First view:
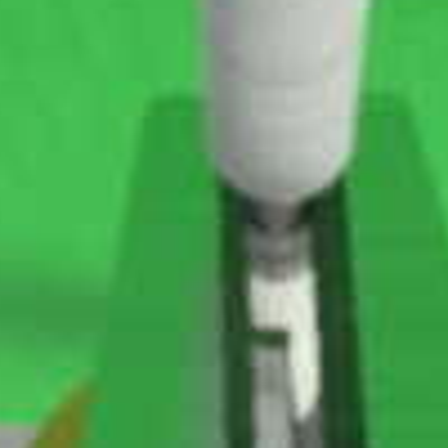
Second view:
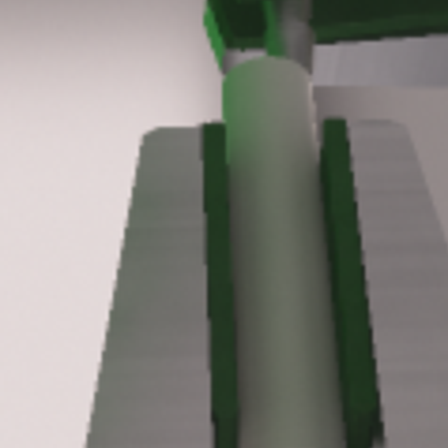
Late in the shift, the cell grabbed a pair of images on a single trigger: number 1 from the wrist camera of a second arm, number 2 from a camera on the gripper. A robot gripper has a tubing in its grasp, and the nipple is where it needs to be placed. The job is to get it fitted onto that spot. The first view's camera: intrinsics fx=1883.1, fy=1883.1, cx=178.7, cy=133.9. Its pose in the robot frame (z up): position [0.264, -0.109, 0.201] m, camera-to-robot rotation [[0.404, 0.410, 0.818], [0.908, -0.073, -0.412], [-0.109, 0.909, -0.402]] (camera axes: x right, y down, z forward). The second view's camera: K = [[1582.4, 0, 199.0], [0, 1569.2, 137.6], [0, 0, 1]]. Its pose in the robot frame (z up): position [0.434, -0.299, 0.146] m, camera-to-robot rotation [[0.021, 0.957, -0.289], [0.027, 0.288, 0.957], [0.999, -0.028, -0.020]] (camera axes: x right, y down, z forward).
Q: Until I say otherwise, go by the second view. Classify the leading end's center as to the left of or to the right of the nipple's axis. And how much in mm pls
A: 2.4 mm left
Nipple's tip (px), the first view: (275, 260)
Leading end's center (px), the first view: (277, 233)
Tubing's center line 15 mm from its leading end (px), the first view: (274, 300)
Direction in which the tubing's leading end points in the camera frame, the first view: [-0.04, -0.42, -0.90]
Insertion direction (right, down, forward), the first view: [-0.04, -0.42, -0.90]
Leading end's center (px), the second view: (266, 83)
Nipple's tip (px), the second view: (292, 80)
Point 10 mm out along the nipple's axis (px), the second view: (299, 166)
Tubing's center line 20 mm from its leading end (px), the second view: (279, 265)
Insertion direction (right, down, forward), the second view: [-0.03, -0.78, 0.62]
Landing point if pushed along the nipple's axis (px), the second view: (266, 80)
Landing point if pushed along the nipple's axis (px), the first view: (277, 231)
